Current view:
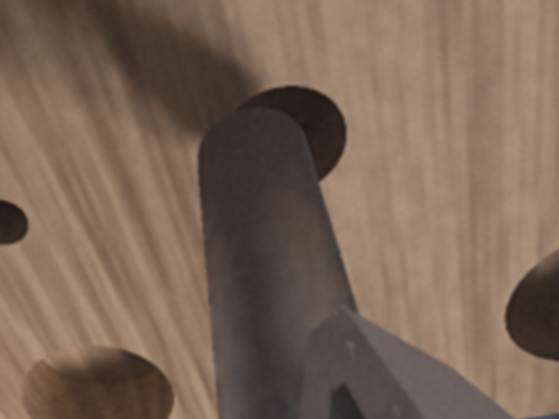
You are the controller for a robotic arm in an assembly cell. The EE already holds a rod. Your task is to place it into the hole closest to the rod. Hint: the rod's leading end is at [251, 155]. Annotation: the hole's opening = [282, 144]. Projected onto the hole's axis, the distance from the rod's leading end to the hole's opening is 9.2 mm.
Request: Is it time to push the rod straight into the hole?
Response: Not yet. Shift the rod 4.8 mm right and 5.2 mm away from the camera. Then slide it straight in.
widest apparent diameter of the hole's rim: 130 px
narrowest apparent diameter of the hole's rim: 108 px
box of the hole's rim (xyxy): [220, 85, 347, 197]
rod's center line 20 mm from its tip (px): [267, 238]
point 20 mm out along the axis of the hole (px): [301, 218]
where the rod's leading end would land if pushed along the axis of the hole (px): [245, 124]
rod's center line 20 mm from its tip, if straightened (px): [267, 238]
